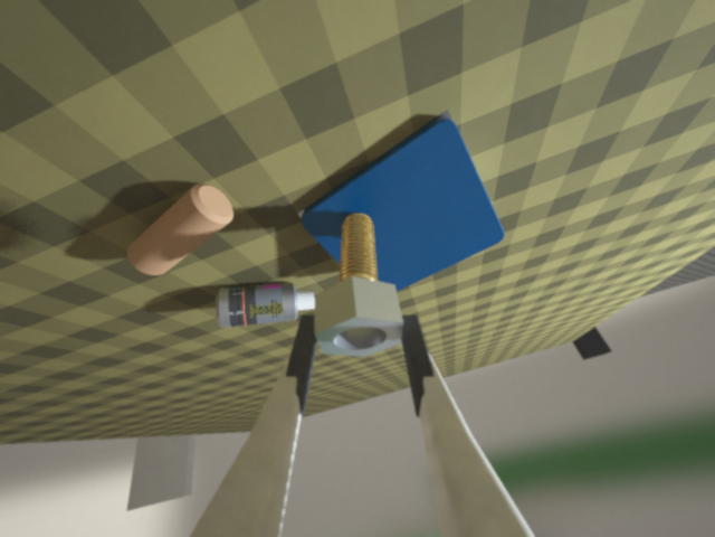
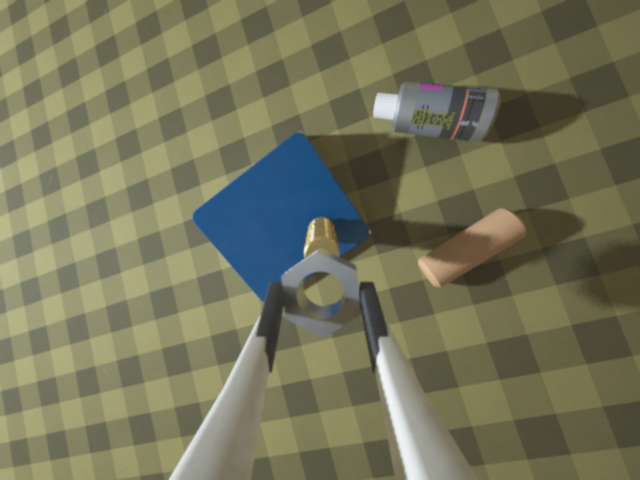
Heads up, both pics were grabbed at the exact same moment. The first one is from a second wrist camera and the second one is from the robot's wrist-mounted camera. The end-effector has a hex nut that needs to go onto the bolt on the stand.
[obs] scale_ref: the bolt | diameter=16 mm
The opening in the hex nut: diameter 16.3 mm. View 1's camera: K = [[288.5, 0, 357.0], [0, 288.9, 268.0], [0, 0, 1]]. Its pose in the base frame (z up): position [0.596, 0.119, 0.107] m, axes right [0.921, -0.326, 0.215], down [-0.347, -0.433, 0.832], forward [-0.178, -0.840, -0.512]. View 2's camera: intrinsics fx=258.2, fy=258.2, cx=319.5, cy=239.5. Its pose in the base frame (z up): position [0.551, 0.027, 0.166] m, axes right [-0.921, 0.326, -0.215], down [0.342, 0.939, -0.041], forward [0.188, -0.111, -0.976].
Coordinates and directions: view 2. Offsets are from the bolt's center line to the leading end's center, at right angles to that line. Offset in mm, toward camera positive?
-8 mm
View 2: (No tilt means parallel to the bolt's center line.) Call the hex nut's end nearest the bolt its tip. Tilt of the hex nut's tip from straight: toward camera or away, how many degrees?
Away, 12°
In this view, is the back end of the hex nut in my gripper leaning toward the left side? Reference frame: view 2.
Yes
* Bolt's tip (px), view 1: (358, 289)
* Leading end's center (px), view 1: (356, 301)
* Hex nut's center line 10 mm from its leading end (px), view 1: (359, 328)
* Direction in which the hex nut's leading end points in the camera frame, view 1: [-0.10, -0.79, 0.61]
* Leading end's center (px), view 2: (323, 285)
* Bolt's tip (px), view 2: (322, 254)
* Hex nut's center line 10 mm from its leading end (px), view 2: (321, 292)
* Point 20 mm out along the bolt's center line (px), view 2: (322, 273)
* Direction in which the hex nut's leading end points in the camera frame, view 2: [0.10, -0.07, 0.99]
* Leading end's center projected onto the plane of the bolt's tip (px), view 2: (323, 272)
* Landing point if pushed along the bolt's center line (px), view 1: (356, 274)
